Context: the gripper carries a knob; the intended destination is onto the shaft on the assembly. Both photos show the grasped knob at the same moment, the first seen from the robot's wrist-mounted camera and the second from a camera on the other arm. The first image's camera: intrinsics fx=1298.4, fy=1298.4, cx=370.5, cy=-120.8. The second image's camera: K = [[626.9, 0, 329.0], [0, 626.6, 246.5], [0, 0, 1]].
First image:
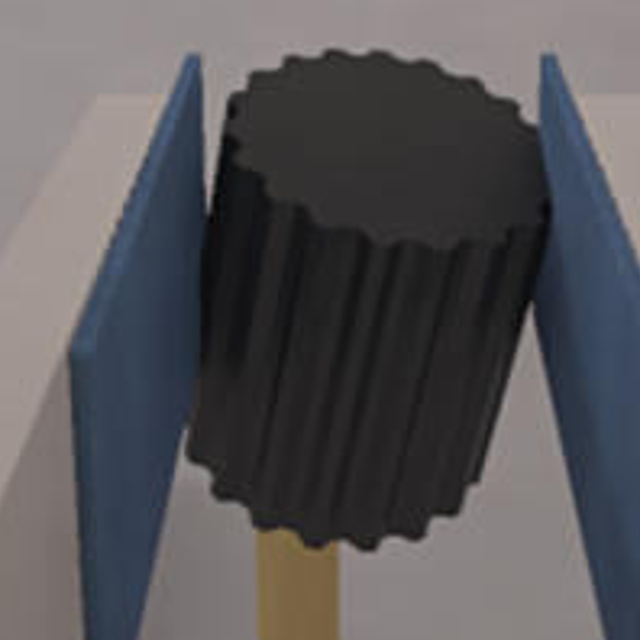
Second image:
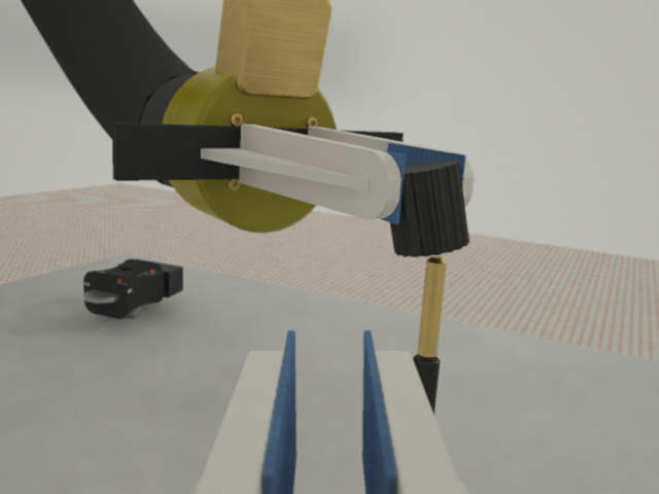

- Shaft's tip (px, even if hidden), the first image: (296, 456)
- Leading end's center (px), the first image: (332, 418)
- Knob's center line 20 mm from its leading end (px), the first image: (384, 183)
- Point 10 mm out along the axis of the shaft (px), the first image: (294, 331)
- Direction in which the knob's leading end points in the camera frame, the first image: [-0.18, 0.91, 0.37]
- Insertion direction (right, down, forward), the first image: [0.00, 0.97, 0.24]
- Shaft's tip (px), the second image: (437, 256)
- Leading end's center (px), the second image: (431, 247)
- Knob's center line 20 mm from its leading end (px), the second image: (422, 179)
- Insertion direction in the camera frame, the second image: [-0.06, 0.97, 0.22]
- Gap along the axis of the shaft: 3.2 mm
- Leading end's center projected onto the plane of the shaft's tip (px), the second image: (430, 257)
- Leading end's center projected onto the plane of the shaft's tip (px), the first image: (332, 457)
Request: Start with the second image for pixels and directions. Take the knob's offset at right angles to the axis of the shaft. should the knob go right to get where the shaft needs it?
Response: yes
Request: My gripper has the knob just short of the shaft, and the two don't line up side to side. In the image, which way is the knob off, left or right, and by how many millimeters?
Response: Left, 1.8 mm
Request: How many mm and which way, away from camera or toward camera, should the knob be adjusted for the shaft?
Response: 1.8 mm away from the camera.
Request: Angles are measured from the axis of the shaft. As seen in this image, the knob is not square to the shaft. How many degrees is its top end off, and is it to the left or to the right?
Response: 13.3 degrees, to the left
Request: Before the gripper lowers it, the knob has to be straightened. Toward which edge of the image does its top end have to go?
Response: Right
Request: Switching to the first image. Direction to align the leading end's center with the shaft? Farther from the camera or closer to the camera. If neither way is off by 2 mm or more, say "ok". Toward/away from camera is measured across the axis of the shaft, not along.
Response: ok
